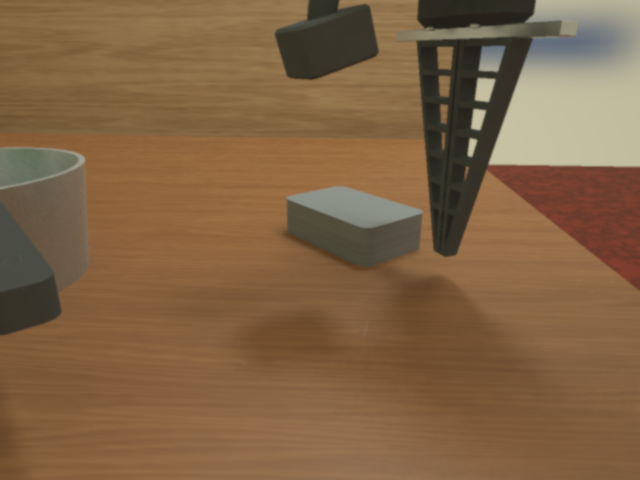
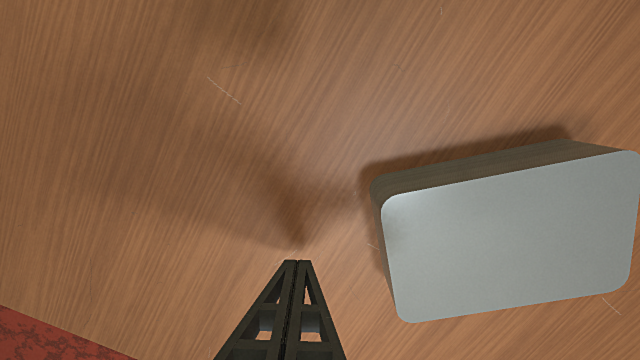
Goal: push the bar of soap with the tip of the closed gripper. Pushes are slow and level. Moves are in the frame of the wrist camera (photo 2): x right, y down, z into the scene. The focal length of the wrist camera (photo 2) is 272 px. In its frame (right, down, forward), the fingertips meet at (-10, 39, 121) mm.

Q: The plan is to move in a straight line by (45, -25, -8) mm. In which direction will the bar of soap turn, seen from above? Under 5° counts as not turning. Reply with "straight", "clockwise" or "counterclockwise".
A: clockwise

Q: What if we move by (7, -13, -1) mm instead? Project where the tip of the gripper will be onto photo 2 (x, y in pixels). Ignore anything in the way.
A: (314, 239)
